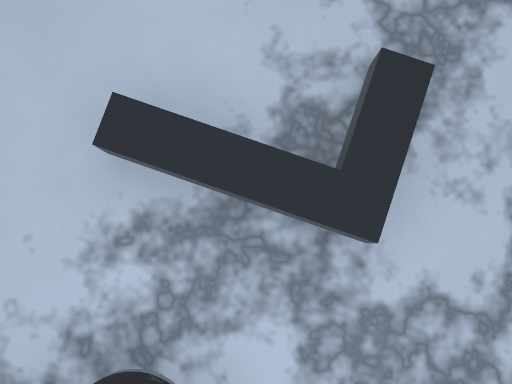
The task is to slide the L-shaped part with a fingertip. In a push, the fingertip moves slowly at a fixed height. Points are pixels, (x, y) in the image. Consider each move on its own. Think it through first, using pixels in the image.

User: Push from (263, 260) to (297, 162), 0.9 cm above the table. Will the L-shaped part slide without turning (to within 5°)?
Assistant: Center of mass: (286, 155)
Looking along the push, its line passes 0.6 cm right of the center of mass.
Pushing on the right turns it counterclockwise.
Answer: No

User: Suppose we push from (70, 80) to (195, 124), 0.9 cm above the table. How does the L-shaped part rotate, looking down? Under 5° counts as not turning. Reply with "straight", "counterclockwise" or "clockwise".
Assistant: Center of mass: (286, 155)
The line of the push goes through the center of mass.
That leaves almost no lever to turn it.
Answer: straight
